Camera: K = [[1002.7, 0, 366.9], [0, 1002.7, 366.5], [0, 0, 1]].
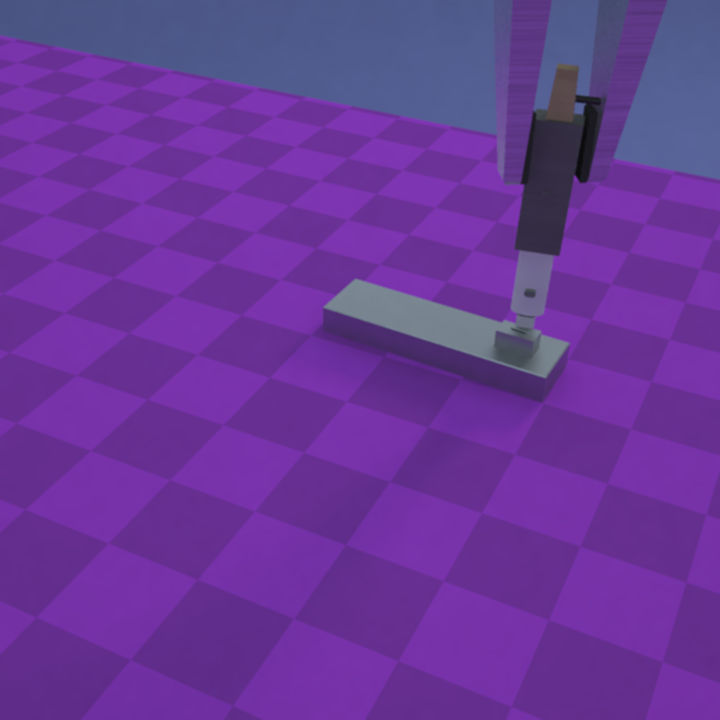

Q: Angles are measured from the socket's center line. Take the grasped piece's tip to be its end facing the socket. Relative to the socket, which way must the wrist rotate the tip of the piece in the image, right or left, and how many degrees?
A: Right, 2 degrees
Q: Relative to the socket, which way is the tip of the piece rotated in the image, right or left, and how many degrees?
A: Left, 2 degrees
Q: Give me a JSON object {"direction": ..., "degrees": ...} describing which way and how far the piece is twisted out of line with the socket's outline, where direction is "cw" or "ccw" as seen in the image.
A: {"direction": "ccw", "degrees": 16}
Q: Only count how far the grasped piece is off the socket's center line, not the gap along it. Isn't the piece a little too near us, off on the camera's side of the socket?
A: No
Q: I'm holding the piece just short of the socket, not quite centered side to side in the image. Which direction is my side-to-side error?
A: Rightward.
